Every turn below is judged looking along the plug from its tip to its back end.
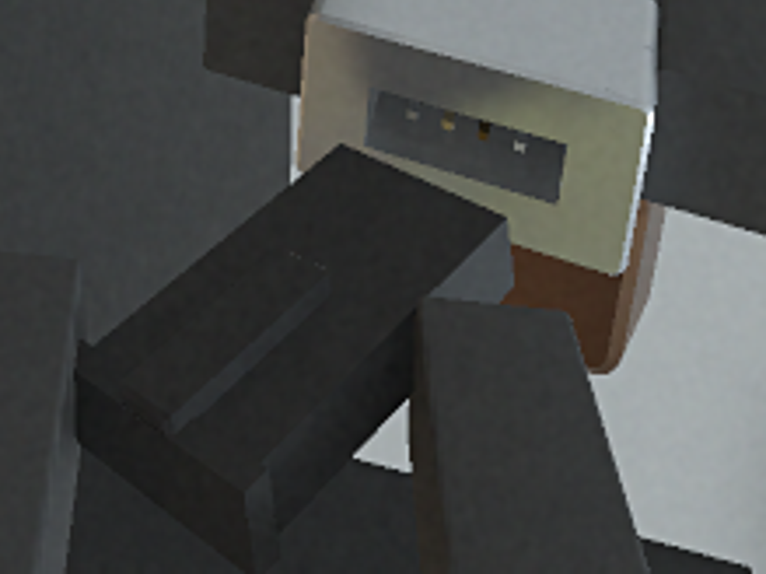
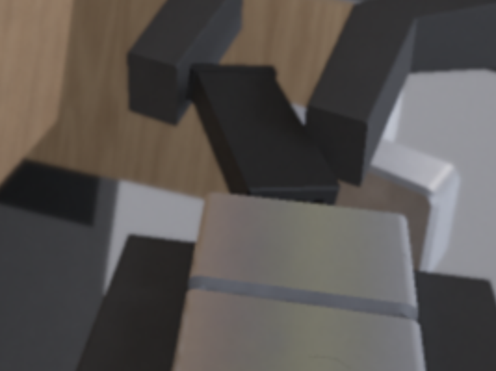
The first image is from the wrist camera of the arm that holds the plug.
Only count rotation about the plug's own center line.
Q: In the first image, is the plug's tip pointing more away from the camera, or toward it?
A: away

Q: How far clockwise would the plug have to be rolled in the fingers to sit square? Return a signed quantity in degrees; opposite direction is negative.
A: -10.2
